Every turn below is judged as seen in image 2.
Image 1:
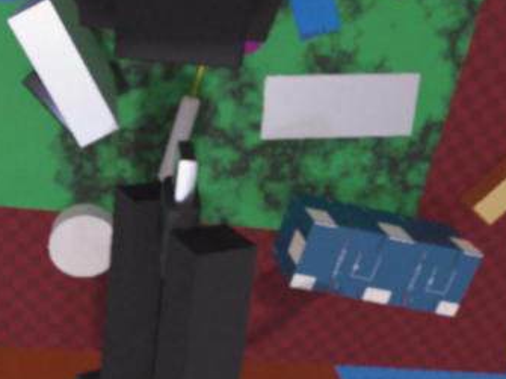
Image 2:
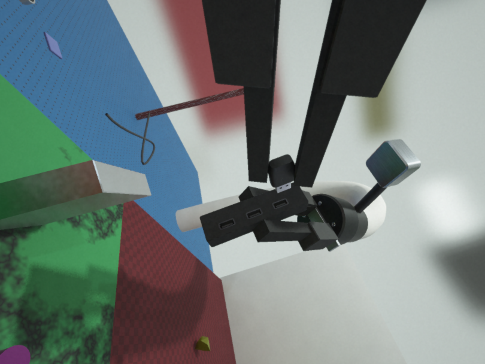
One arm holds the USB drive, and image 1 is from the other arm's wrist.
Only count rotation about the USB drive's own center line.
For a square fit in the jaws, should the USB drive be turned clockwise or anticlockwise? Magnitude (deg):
26° clockwise
